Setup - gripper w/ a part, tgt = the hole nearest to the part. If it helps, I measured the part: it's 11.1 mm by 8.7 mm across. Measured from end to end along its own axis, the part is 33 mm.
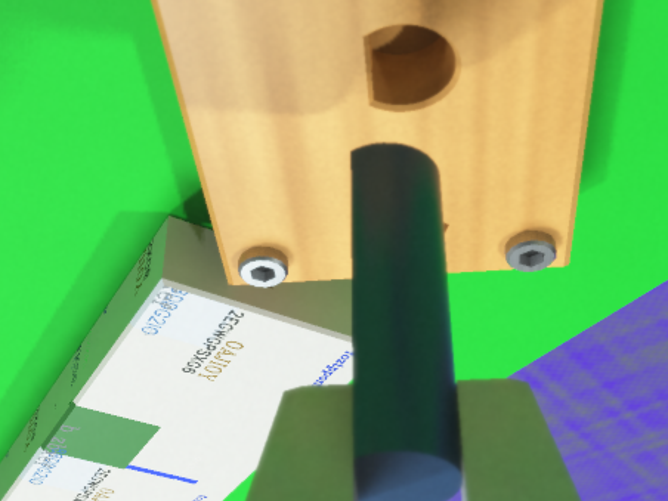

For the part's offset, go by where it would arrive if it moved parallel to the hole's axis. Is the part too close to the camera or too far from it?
Too far
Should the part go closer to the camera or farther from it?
Closer
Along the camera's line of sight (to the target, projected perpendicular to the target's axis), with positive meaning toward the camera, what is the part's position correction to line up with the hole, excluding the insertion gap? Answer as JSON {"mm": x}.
{"mm": 1.7}
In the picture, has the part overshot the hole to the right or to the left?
It has overshot to the left.
